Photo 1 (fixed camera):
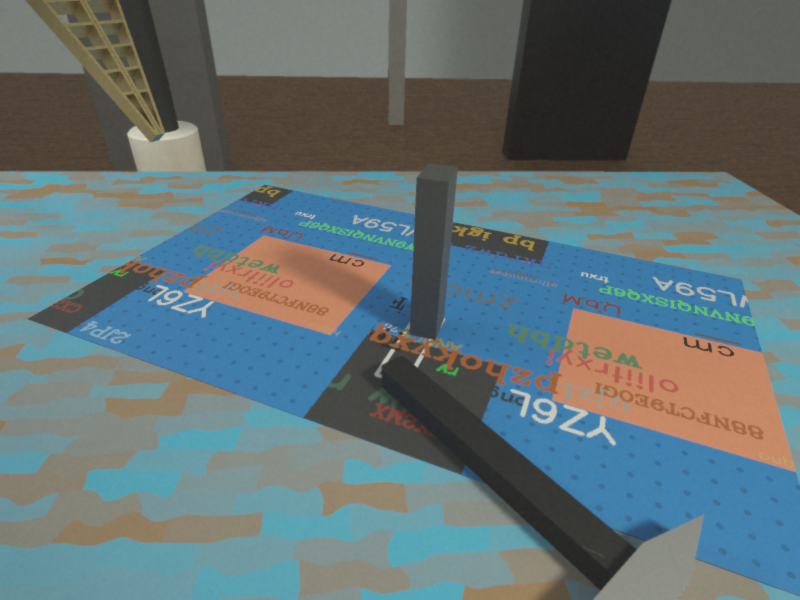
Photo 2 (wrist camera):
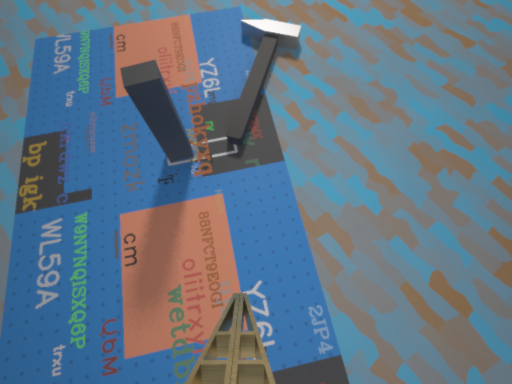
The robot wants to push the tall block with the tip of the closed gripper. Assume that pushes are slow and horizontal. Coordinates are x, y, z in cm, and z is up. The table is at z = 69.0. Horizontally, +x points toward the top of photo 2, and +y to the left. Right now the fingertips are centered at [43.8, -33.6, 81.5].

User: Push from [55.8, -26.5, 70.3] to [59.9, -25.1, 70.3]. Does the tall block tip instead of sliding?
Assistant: No
